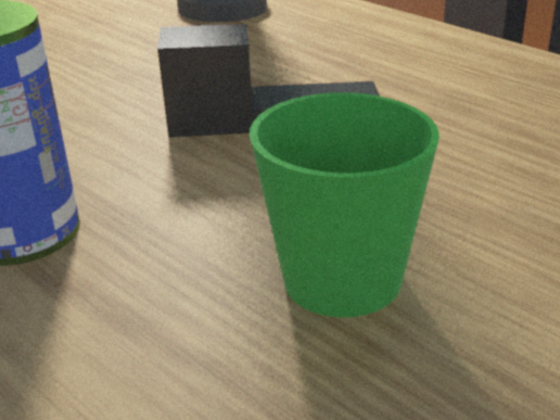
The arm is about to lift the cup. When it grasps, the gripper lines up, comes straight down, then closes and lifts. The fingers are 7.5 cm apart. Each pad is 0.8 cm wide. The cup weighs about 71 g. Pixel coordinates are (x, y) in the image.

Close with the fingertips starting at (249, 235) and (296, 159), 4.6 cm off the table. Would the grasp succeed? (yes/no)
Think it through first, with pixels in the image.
Way in: clear.
The fingers overlap it by 3.9 cm from their tips.
They meet a corner or a slope.
That's too steep for friction to hold.
Answer: no
